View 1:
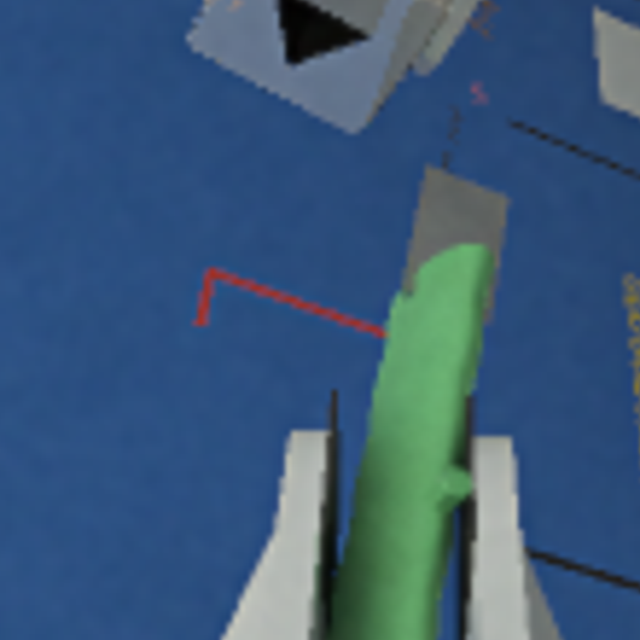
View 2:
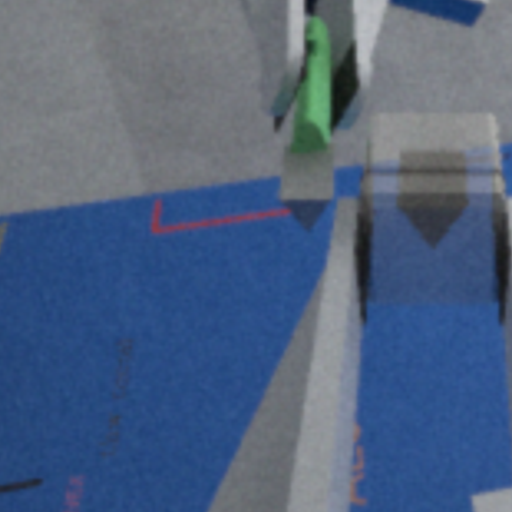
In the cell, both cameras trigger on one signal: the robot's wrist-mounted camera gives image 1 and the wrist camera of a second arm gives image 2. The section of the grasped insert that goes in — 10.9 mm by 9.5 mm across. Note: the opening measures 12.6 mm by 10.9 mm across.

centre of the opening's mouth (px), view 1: [310, 29]
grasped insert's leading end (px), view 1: [457, 194]
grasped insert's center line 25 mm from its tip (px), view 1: [425, 371]
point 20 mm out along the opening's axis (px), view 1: [252, 155]
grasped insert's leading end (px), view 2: [307, 210]
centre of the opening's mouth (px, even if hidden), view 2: [432, 165]
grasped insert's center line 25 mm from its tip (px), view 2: [311, 136]
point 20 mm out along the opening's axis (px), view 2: [432, 106]
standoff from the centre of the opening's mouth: 0.7 mm
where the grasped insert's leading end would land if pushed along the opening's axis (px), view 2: [306, 213]
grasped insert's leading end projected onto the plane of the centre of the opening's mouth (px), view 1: [458, 190]
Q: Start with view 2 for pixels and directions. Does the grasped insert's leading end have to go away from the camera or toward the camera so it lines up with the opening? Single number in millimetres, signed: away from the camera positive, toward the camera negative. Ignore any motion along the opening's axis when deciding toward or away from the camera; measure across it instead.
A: -15.2
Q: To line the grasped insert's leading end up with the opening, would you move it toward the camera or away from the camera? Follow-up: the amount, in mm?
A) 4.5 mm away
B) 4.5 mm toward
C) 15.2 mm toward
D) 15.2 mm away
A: C
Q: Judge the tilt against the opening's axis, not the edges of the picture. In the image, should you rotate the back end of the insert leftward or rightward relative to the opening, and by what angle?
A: Rightward, 6°
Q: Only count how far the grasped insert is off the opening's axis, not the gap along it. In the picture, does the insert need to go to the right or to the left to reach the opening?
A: It needs to go to the right.
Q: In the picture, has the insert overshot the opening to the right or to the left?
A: It has overshot to the left.
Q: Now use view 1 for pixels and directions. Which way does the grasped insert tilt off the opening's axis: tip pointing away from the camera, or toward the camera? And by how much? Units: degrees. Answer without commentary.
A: 1° toward
